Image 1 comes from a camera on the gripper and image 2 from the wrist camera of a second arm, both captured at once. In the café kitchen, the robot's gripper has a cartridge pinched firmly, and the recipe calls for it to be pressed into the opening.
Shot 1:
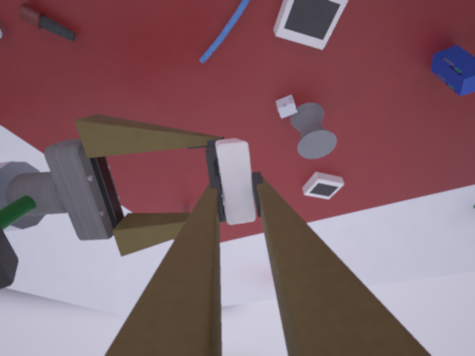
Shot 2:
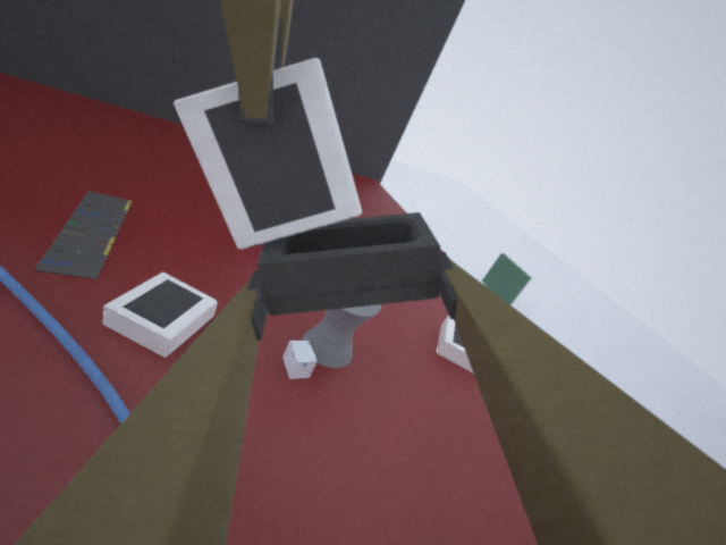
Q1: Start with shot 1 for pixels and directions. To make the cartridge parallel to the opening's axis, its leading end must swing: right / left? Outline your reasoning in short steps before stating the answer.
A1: Leading end at [230, 169]
50 mm back along its center line: [237, 183]
If it were straight, that would be at [231, 199]
The difference has a component of 6.0 px right
At about 1.68 px/mm, that's 6.0 / 1.68 = 3.6 mm
Its rear end leans asin(3.6 / 50) = 4° that way, so its leading end points left
Answer: Right
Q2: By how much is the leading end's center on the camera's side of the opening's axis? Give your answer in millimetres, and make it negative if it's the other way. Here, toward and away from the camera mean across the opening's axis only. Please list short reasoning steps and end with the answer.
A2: Shot 1: leading end at [230, 169], opening at [231, 187]
Shot 2: leading end at [301, 226], opening at [347, 234]
Let g be the gap along the axis, d the offset away from shot 1's camera, and s the offset to the right in shot 1
s ≈ 0.1 mm
In shot 1 it looks -13.8 mm out along the axis: 0.42 g + 0.91 d = -13.8
In shot 2 it looks 4.9 mm out along the axis: 0.92 g - 0.02 d + 0.39 s = 4.9
Solving: g = 4.9 mm, d = -17.4 mm
Answer: 17.4
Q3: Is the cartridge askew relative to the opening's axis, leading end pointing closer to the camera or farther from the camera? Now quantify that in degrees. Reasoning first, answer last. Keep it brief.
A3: If it were straight, the cartridge would be seen about 20° from end-on
It's seen about 10° from end-on
Its rear end leans 20 - 10 = 10° closer to the camera, so its leading end points farther from the camera
Answer: 10 degrees farther
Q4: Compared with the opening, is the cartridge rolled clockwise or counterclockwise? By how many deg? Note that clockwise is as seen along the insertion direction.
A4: 1 degree counterclockwise
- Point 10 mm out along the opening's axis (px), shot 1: [231, 192]
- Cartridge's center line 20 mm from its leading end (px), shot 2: [283, 176]
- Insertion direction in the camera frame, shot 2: [0.07, 0.87, 0.49]
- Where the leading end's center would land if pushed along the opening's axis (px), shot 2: [303, 238]
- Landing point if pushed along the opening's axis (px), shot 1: [230, 167]
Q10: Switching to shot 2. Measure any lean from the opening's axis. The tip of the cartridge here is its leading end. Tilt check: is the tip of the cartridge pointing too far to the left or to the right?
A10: right
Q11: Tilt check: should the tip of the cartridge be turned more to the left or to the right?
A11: left
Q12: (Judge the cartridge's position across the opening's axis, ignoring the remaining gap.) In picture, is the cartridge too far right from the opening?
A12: No
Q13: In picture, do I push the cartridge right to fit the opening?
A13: Yes
